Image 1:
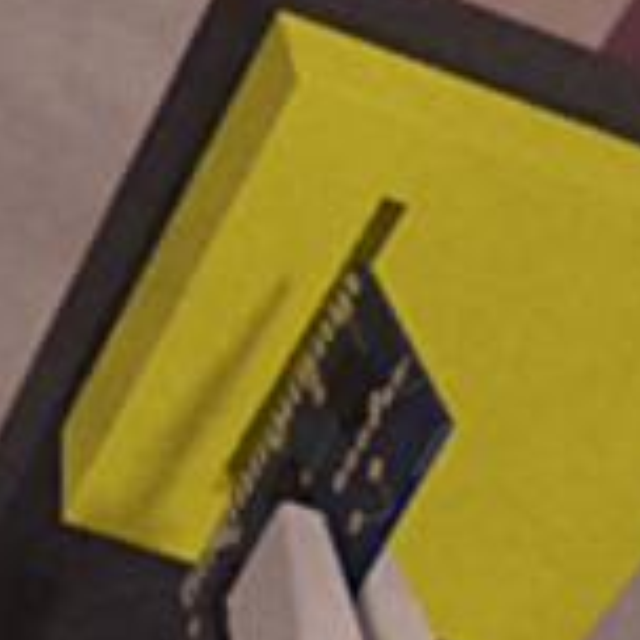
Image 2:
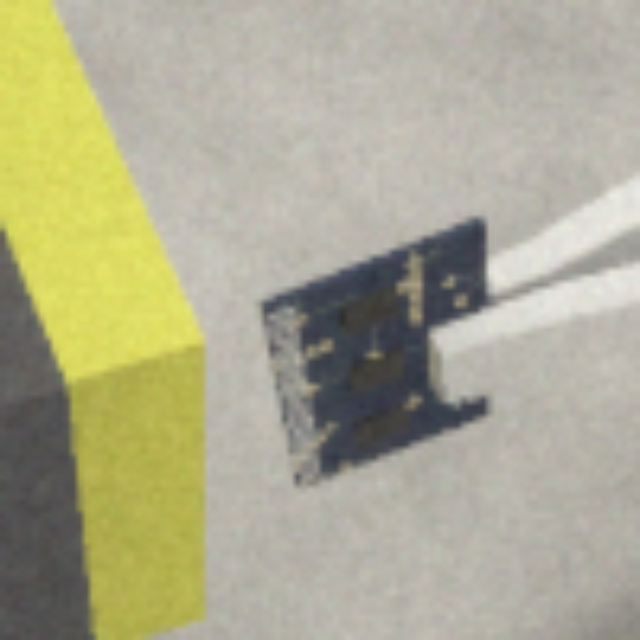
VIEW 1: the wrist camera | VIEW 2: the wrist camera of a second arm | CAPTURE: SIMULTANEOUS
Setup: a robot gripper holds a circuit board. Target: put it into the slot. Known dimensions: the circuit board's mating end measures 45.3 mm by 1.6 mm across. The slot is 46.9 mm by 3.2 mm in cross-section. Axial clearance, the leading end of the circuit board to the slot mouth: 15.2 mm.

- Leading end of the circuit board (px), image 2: [280, 403]
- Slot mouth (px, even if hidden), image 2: [164, 397]

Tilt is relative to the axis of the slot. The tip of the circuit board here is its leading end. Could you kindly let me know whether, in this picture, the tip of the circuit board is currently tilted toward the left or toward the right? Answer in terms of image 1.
The tip is tilted toward the left.

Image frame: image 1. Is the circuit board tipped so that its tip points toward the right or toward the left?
Its tip points toward the left.

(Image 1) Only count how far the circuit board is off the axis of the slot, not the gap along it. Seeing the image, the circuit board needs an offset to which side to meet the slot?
The right

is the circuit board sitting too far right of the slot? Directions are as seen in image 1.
no
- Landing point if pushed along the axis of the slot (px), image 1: [257, 348]
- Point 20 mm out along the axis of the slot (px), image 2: [298, 358]
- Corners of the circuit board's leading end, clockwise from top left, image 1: [354, 261], [368, 266], [194, 593], [181, 588]
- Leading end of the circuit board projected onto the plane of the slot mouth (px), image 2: [178, 433]

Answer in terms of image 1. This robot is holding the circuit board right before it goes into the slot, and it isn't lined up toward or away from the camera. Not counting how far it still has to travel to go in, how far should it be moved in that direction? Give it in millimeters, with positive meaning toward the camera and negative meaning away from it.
-2.1 mm

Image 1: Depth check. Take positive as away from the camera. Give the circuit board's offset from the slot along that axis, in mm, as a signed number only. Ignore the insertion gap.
-2.1
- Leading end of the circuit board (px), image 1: [271, 433]
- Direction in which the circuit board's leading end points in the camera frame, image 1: [-0.02, -0.33, 0.95]

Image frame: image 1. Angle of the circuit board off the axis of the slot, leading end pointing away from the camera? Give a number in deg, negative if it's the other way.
7

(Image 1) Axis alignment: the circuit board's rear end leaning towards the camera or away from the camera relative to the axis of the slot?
Towards
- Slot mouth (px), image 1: [303, 355]
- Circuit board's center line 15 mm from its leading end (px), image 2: [379, 364]
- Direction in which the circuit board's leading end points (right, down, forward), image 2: [-0.93, 0.37, -0.05]
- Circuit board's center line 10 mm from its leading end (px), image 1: [288, 486]
